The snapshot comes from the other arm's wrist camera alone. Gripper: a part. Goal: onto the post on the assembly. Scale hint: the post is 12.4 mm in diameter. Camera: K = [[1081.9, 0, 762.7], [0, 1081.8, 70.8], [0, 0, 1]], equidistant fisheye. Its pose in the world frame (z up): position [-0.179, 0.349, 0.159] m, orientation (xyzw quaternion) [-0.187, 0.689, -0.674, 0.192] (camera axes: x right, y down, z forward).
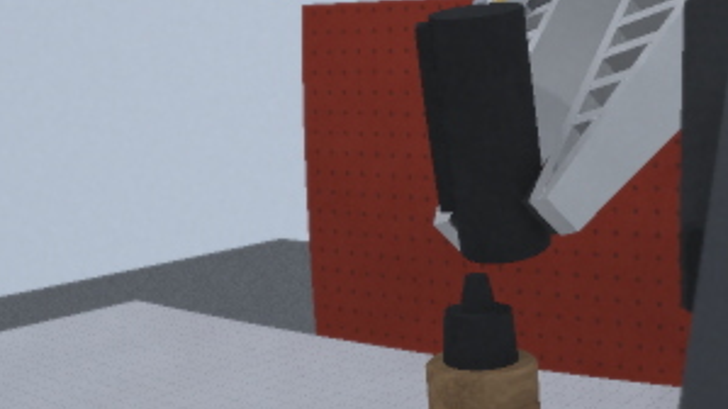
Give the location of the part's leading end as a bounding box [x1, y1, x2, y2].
[461, 231, 551, 264]
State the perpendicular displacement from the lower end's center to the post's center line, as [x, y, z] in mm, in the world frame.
[-2.3, 9.5, 0.0]
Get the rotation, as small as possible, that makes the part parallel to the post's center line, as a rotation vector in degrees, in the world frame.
[11, 3, 0]
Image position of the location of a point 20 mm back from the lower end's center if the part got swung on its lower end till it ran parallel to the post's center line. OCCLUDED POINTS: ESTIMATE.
(502, 128)
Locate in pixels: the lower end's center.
(506, 247)
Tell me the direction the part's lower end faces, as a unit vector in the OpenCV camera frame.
[0.07, 0.98, 0.21]
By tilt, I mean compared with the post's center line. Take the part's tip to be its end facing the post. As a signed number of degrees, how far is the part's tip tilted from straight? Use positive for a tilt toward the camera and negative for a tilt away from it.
-10°
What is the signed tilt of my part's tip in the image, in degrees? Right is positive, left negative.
6°
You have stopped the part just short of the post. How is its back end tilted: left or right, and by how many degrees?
Left, 6°
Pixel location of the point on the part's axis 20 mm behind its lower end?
(490, 132)
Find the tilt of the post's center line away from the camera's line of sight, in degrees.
79 degrees
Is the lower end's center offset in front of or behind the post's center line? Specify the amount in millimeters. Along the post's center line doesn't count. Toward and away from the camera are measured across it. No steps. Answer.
Behind, 8 mm
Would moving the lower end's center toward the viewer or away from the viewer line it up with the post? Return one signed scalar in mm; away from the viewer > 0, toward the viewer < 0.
-8
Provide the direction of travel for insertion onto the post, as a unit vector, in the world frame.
[0.00, 0.00, -1.00]
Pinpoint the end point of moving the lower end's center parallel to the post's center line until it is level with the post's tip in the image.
(507, 264)
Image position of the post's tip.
(476, 274)
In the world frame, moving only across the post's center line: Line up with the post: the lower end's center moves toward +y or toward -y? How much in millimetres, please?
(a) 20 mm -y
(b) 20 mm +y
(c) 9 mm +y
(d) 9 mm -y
c
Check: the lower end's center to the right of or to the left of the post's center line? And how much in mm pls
Right, 5 mm
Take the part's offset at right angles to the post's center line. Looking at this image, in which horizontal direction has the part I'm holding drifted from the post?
To the right.
